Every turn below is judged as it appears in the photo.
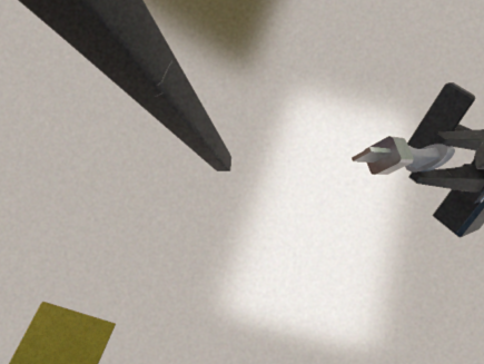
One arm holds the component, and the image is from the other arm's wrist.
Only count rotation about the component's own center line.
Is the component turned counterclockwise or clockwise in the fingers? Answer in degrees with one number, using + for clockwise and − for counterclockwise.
30
